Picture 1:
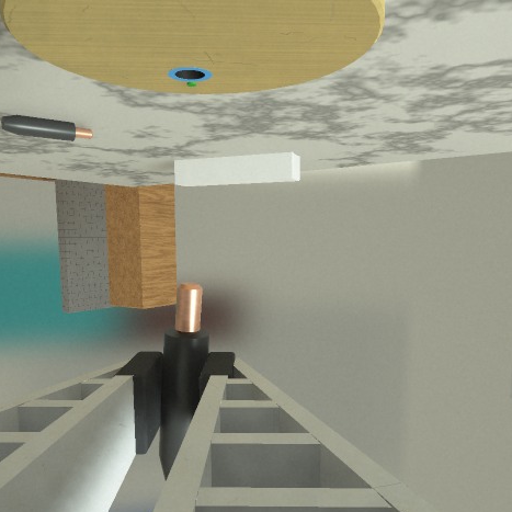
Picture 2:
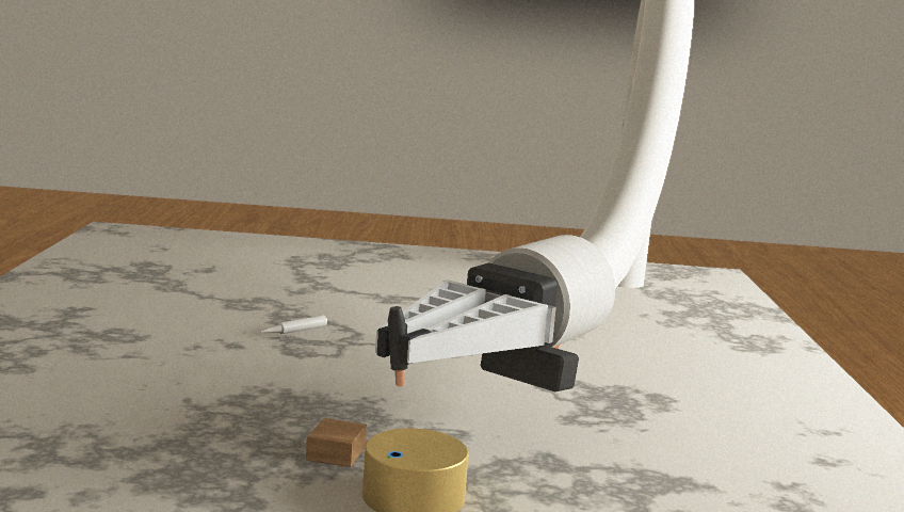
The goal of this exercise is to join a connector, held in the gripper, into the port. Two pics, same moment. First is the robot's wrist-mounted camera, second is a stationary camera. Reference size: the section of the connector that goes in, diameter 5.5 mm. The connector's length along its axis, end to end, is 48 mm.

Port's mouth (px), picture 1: (189, 74)
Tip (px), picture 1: (189, 283)
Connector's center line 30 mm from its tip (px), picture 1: (182, 411)
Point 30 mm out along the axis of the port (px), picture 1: (192, 221)
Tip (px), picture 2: (400, 385)
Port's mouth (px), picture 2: (395, 454)
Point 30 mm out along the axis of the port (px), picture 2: (398, 407)
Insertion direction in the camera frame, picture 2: [-0.07, 0.97, 0.24]
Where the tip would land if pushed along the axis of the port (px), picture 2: (395, 453)
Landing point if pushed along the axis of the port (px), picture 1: (185, 72)

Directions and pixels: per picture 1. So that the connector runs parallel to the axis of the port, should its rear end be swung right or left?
Right

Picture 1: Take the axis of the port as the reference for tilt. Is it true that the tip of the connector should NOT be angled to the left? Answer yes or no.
no

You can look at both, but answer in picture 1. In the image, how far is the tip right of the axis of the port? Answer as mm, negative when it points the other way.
-1

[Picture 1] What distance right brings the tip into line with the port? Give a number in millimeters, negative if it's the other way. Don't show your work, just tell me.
1

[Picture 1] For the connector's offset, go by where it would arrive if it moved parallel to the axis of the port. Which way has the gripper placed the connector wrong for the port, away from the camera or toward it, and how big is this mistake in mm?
Toward the camera, 1 mm.

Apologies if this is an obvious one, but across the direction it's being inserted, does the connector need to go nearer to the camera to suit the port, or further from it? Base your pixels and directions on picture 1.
further

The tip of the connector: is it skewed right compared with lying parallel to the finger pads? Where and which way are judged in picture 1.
Yes

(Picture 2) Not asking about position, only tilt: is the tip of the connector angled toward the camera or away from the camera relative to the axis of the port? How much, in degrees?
Away, 1 deg
